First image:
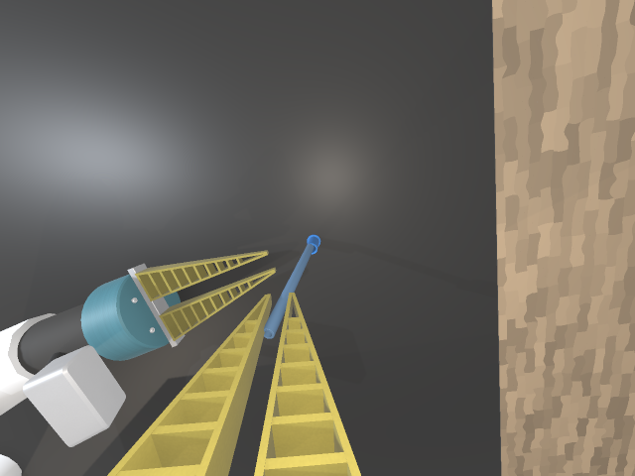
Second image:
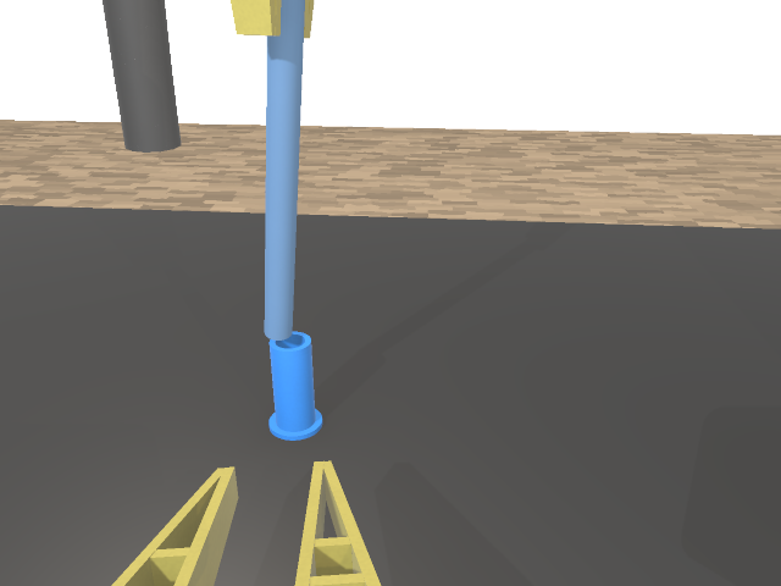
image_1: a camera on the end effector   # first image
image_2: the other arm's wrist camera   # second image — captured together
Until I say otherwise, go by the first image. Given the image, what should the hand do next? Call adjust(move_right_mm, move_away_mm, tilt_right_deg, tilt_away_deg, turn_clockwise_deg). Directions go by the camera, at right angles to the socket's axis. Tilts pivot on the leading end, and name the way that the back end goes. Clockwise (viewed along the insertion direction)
adjust(2.0, 2.3, 5, -11, 0)
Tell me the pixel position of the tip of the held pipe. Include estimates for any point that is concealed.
(310, 247)
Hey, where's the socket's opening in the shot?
(311, 248)
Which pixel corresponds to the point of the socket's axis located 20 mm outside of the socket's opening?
(309, 255)
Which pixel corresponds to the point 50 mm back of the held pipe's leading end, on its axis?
(296, 276)
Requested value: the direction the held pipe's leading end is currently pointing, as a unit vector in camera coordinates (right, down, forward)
[0.19, -0.41, 0.89]
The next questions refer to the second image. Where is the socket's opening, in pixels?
(290, 341)
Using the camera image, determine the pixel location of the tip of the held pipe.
(278, 331)
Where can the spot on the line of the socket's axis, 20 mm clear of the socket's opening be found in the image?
(285, 273)
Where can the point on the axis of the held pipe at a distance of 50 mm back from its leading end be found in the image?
(282, 160)
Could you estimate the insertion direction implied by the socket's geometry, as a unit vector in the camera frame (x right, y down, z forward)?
[0.00, 0.91, 0.42]
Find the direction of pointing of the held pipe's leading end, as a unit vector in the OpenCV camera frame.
[-0.11, 0.81, 0.57]
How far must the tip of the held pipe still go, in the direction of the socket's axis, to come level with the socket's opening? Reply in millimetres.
3 mm
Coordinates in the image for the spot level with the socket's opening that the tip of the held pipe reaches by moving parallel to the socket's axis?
(279, 341)
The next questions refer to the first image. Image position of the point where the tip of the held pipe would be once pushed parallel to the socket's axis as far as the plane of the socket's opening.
(310, 246)
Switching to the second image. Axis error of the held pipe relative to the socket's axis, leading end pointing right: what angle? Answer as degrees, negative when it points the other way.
-4.6
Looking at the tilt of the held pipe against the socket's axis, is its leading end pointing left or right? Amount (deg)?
Left, 4.6 deg
